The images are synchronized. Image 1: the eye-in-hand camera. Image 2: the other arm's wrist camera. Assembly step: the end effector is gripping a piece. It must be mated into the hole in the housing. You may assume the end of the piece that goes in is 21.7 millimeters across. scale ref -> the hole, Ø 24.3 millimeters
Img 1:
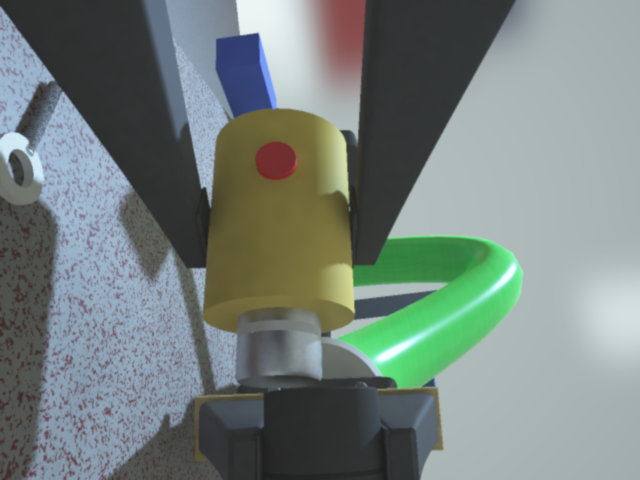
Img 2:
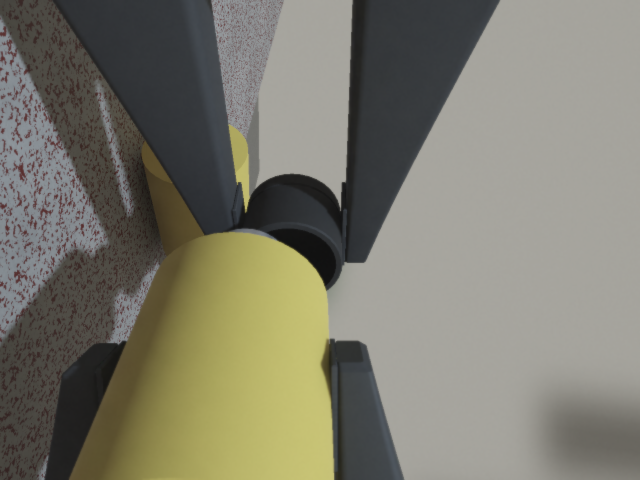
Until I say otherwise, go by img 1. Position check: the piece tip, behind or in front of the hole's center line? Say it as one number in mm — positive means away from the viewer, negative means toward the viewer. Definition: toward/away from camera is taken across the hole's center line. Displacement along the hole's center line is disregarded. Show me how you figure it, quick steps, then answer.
Img 1: tip at [278, 382], hole at [320, 390]
Img 2: tip at [248, 262], hole at [289, 265]
Let g be the gap along the axis, d the offset away from img 1's camera, and s the offset to the right in img 1
s ≈ -10.3 mm
In img 1 it looks 2.5 mm out along the axis: 1.0 g - 0.05 d = 2.5
In img 2 it looks 0.1 mm out along the axis: 0.67 g - 0.74 d - 0.09 s = 0.1
Solving: g = 2.7 mm, d = 3.5 mm
So: +3.5
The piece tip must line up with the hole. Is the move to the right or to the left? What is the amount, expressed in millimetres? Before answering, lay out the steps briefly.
Tip at [278, 382], hole at [320, 390]
Gap along the axis ≈ 2.6 mm
Pushed straight in, it lands at [278, 393]
Its miss has a component of 41.8 px to the left
Scale that way ≈ 4.07 px/mm
Offset = 41.8 / 4.07 = 10.3 mm
So: Right, 10.3 mm
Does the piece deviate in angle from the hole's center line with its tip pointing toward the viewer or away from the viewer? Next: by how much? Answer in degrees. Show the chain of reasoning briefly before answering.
Tip at [278, 382]
50 mm back along its center line: [280, 205]
If it were straight, that would be at [277, 199]
The difference has a component of 5.8 px away from the viewer
At about 1.41 px/mm, that's 5.8 / 1.41 = 4.1 mm
Its back end leans asin(4.1 / 50) = 5° that way, so its tip points toward the viewer
So: Toward, 5 deg
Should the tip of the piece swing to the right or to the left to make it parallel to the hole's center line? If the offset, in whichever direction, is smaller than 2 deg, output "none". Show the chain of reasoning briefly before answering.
Tip at [278, 382]
50 mm back along its center line: [280, 205]
If it were straight, that would be at [277, 199]
The difference has a component of 3.0 px to the right
At about 3.49 px/mm, that's 3.0 / 3.49 = 0.9 mm
Its back end leans asin(0.9 / 50) = 1° that way, so its tip points to the left
So: none
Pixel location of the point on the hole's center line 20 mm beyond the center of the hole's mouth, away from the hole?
[317, 309]
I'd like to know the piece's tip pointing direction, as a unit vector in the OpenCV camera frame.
[0.02, 0.91, -0.41]
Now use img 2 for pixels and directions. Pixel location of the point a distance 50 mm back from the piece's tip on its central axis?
[216, 436]
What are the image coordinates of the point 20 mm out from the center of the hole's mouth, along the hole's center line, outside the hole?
[285, 322]
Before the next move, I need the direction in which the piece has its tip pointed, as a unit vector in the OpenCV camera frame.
[-0.02, -0.56, 0.83]
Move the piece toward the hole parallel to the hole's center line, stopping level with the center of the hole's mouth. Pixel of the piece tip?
[249, 255]
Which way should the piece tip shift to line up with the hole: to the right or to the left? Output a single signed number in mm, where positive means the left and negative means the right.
-10.7
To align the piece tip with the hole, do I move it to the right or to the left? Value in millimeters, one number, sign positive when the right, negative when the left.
+10.7
